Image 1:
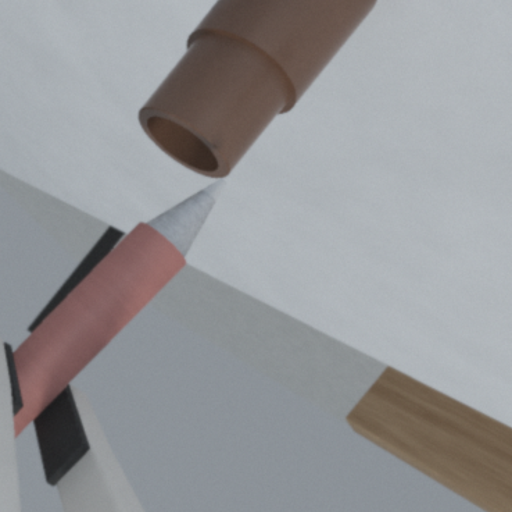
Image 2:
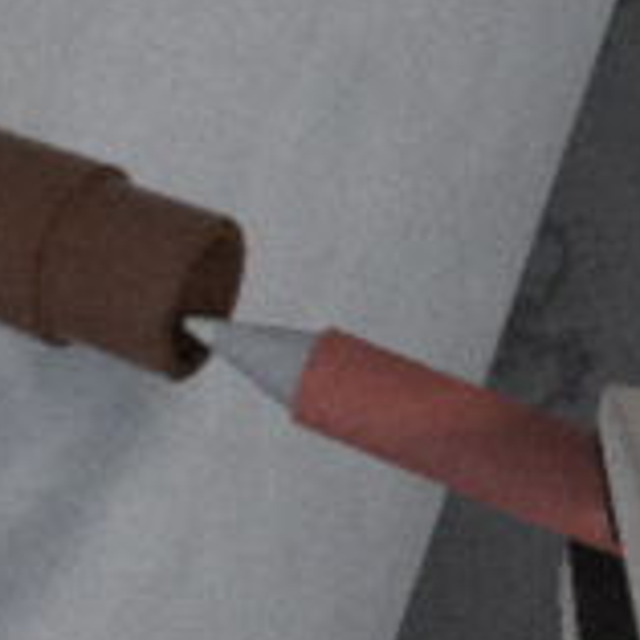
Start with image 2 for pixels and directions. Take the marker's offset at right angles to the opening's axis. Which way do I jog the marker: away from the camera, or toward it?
away
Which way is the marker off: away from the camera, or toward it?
toward
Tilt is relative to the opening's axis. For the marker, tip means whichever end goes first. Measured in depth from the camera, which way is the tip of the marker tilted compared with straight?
Toward the camera
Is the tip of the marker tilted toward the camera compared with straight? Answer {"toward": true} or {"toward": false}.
{"toward": true}
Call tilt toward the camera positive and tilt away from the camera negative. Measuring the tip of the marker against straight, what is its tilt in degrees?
+5°
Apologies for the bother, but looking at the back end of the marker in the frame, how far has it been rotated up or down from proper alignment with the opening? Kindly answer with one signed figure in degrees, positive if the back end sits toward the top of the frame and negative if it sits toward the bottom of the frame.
-2°
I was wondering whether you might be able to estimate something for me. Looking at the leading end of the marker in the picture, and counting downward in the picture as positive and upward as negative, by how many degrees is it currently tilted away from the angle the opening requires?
-2°
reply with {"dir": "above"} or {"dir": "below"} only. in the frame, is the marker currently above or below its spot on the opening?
{"dir": "below"}
